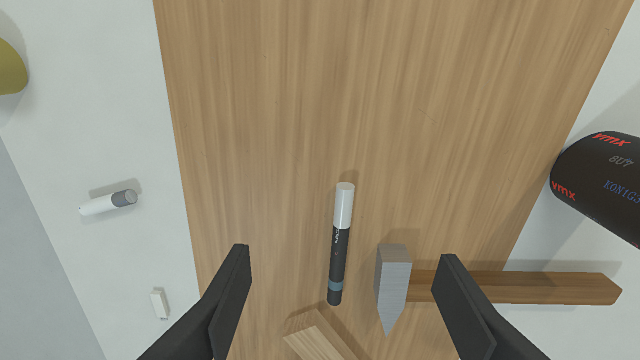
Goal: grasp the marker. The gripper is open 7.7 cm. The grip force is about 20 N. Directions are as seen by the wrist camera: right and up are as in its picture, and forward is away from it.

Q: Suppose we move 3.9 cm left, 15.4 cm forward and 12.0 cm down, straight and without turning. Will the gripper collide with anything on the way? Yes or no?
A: No

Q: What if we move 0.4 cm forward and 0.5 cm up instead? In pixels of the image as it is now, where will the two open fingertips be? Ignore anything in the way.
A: (253, 249) and (431, 257)

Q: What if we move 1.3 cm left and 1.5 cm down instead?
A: (220, 298) and (404, 308)
